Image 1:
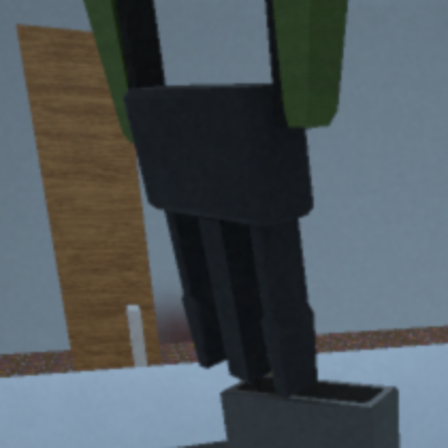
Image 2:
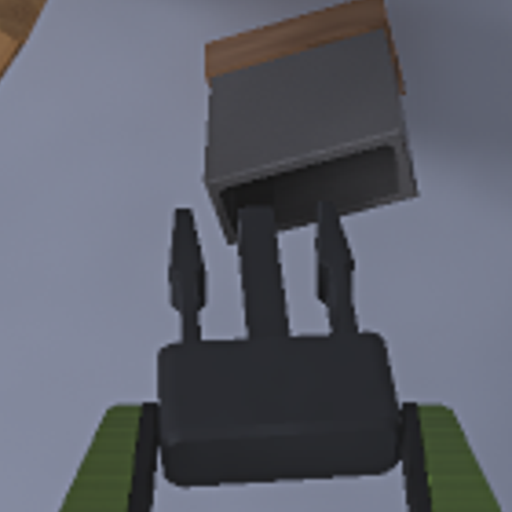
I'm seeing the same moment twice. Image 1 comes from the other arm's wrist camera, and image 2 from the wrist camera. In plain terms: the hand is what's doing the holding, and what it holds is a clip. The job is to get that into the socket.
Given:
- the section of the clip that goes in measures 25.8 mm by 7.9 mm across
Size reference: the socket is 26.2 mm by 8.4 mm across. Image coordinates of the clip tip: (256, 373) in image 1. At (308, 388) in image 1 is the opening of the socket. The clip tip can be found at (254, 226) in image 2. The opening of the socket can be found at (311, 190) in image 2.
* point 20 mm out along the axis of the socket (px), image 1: (298, 272)
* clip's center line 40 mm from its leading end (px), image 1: (212, 120)
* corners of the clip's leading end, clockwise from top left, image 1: (198, 365), (232, 351), (319, 380), (286, 398)
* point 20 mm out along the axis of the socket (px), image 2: (316, 268)
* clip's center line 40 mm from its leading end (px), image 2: (279, 432)
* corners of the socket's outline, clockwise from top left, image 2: (217, 189), (393, 142), (406, 191), (234, 236)
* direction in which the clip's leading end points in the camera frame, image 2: [-0.09, -0.74, 0.67]
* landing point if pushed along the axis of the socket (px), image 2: (254, 216)
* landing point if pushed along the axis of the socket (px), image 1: (258, 387)

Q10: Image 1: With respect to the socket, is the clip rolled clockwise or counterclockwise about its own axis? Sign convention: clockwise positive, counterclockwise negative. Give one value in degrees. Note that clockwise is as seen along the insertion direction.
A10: +16.8

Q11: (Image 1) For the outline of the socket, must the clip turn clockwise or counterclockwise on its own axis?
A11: counterclockwise

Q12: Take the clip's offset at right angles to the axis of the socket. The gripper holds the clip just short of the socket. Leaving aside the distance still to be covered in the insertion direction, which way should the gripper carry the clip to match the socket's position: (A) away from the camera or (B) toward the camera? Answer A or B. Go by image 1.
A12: B

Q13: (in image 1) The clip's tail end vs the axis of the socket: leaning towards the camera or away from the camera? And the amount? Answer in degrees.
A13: towards, 8.3 deg

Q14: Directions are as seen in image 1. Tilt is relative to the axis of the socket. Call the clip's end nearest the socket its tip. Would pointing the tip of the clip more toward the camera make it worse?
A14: No

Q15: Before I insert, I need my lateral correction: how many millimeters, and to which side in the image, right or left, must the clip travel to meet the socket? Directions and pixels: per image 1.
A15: 8.7 mm, right

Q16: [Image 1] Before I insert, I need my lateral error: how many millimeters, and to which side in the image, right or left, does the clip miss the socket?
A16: 8.7 mm, left
